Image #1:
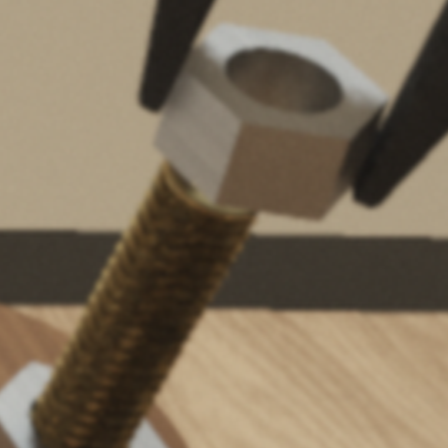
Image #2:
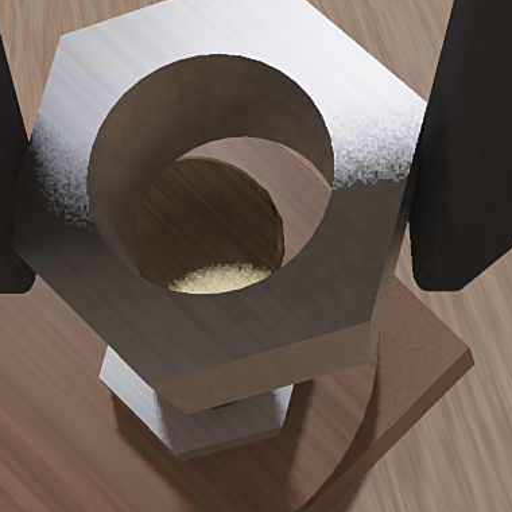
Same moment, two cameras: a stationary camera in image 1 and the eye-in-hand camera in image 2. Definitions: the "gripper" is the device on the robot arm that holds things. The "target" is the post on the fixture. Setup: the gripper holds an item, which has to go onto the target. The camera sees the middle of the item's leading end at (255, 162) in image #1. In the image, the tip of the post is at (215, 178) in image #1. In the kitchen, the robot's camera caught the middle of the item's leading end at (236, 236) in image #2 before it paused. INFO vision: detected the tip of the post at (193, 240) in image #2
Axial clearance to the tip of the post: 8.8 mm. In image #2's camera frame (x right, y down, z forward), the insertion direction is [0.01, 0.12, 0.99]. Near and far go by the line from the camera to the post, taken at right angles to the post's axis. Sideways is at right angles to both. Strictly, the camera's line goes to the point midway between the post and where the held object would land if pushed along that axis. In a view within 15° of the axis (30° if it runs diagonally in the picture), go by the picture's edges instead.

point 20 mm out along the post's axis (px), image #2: (187, 186)
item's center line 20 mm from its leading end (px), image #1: (283, 81)
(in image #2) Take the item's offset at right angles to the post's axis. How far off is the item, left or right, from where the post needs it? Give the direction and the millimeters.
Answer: 5.4 mm right
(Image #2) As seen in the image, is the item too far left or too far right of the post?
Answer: Too far right
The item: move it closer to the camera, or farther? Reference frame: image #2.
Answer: Farther
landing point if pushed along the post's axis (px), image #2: (235, 257)
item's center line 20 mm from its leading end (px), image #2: (208, 173)
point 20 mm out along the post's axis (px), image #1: (255, 105)
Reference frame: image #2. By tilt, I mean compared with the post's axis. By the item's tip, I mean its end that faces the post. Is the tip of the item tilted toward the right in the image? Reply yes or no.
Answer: yes
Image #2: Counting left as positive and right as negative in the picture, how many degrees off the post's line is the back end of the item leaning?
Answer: 9°
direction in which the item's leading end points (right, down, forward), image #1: [-0.16, 0.77, 0.61]
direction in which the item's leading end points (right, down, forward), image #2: [0.16, 0.14, 0.98]
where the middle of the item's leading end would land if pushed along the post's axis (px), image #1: (238, 194)
